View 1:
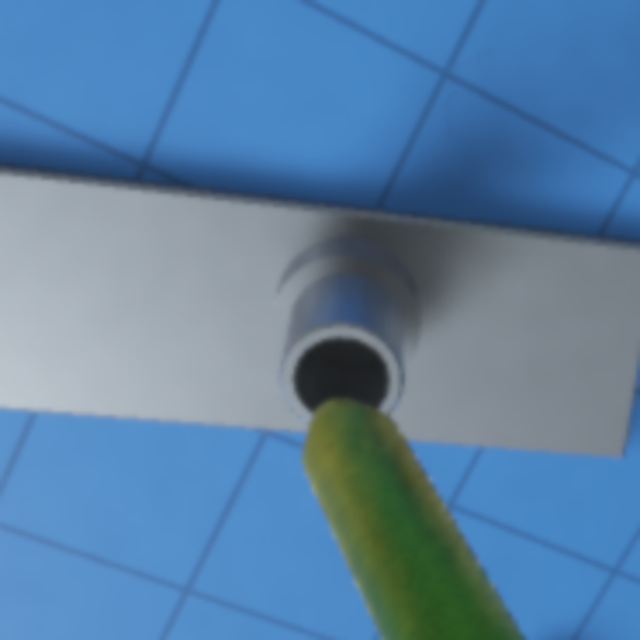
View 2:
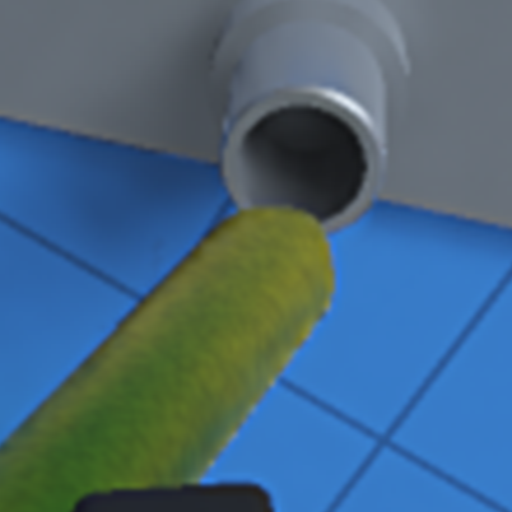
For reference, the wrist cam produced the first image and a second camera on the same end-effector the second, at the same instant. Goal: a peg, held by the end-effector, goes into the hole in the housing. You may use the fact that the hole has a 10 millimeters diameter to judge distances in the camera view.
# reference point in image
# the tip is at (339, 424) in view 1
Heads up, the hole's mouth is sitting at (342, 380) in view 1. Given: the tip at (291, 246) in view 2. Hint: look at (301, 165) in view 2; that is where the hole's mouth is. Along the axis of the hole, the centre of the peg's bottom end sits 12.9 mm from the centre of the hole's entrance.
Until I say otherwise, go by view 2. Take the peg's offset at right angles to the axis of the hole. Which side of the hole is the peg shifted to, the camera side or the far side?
The far side, 0.8 mm.
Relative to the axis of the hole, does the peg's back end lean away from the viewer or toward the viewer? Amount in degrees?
Toward, 3°
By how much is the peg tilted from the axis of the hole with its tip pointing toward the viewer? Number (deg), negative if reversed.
-3
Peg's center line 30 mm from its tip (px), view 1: (427, 592)
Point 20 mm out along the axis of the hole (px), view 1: (334, 465)
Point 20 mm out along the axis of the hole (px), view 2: (292, 279)
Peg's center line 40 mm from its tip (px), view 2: (72, 499)
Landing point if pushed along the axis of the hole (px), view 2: (297, 175)
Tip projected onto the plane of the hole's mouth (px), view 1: (343, 373)
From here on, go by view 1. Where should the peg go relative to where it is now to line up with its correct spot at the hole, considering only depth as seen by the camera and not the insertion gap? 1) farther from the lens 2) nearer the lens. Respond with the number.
1
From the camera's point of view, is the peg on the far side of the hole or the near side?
The near side
